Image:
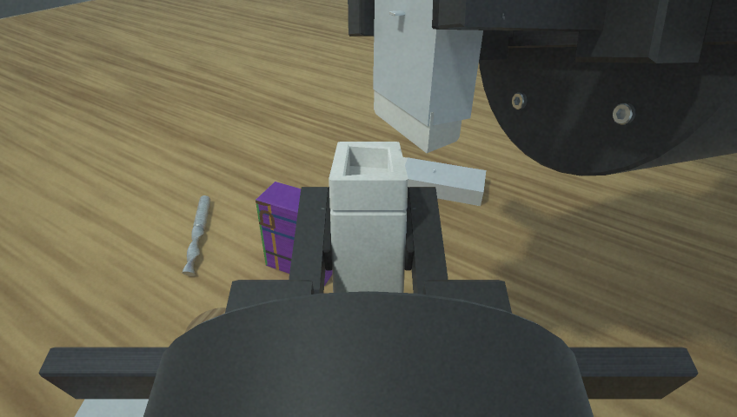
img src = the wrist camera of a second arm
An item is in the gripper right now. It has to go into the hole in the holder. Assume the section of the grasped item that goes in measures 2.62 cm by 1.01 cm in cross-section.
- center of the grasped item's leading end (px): x=416, y=128
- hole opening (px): x=368, y=158
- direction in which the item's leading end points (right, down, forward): [-0.01, 0.83, 0.55]
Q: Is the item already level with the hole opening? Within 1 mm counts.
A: no
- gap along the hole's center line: 10.2 mm
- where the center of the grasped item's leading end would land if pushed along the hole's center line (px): x=414, y=168
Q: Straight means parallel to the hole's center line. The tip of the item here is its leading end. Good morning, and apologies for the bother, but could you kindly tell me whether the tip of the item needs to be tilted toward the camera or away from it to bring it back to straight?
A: Toward
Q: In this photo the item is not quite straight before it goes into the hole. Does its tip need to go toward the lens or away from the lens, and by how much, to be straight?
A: Toward the lens, 10°
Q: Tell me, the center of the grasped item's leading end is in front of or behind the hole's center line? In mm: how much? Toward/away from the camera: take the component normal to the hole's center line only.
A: in front, 8.4 mm
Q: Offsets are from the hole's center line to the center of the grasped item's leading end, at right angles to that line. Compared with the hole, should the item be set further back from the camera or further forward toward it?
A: Further back
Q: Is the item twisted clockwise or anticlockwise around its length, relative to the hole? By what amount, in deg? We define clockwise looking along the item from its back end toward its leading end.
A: anticlockwise, 26°
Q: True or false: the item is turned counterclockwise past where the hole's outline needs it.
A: True
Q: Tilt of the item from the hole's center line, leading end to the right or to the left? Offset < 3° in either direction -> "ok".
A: ok
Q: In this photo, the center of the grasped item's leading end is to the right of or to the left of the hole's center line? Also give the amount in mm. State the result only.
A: right, 12.0 mm
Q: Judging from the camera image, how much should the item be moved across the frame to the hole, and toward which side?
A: 12.0 mm toward the left
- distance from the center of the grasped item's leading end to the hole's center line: 14.7 mm
